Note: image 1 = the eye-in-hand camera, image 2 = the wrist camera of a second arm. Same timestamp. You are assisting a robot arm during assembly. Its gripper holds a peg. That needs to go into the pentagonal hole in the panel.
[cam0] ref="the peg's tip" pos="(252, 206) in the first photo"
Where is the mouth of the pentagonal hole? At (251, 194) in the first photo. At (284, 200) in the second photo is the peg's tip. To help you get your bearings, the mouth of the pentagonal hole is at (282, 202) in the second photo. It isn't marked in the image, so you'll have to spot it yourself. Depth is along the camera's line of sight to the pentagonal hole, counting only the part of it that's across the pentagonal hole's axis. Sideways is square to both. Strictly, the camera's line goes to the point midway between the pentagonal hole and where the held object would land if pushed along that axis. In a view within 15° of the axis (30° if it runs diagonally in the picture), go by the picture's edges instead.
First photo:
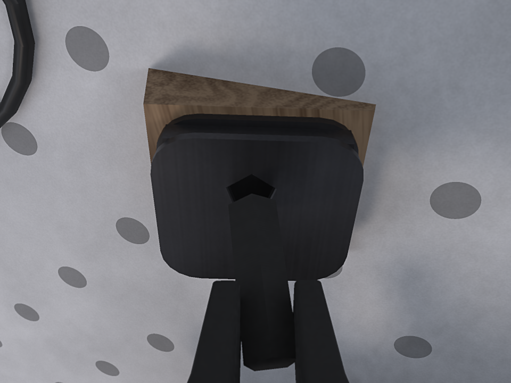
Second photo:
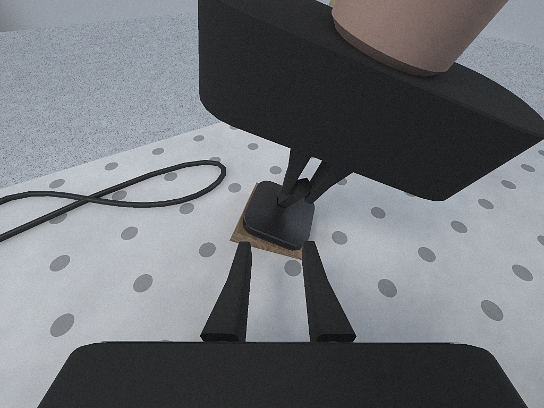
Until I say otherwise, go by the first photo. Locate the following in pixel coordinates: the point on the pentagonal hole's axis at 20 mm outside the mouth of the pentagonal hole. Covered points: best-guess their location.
(249, 249)
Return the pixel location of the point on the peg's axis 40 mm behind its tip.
(271, 361)
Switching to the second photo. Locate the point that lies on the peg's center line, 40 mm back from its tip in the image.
(304, 186)
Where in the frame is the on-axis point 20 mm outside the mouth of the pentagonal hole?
(290, 188)
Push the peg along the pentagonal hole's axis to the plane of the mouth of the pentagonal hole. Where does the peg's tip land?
(283, 202)
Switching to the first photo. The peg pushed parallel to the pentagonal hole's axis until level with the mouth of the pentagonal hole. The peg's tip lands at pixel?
(252, 197)
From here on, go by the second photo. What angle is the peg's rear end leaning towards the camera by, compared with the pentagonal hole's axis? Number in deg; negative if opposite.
+17
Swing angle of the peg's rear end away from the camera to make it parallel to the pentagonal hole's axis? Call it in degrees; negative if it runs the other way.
+17
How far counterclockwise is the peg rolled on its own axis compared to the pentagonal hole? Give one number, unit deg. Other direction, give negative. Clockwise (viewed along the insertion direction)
+3
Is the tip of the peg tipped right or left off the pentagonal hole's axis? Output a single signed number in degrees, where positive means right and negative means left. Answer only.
-10
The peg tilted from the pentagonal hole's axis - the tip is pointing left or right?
left
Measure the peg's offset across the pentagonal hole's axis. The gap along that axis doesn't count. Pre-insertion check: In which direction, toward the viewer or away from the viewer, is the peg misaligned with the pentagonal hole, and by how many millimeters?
Toward the viewer, 0.9 mm
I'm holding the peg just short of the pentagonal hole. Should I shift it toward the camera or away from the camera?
I should shift it away from the camera.
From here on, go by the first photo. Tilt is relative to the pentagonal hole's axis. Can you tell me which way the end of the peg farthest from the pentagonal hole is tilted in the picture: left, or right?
Right
